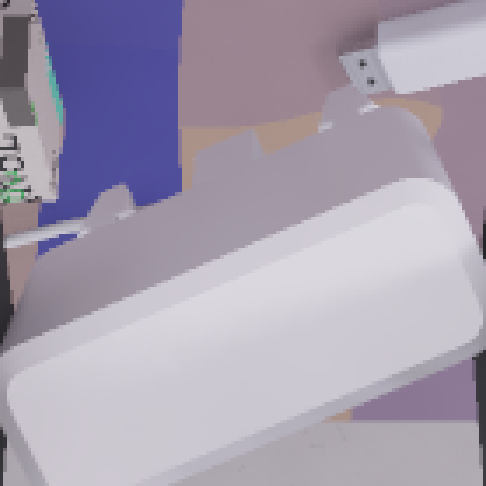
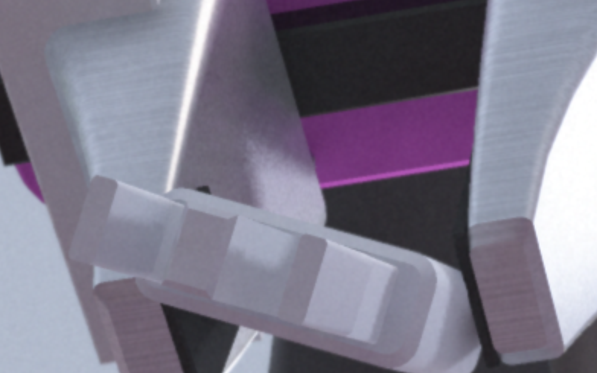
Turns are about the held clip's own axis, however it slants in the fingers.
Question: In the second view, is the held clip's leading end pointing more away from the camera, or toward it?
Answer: Toward

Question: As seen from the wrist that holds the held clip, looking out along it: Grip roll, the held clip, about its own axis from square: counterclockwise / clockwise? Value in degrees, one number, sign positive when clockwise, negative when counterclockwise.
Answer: -24

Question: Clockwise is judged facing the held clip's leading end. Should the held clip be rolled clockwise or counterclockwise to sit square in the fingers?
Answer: Counterclockwise
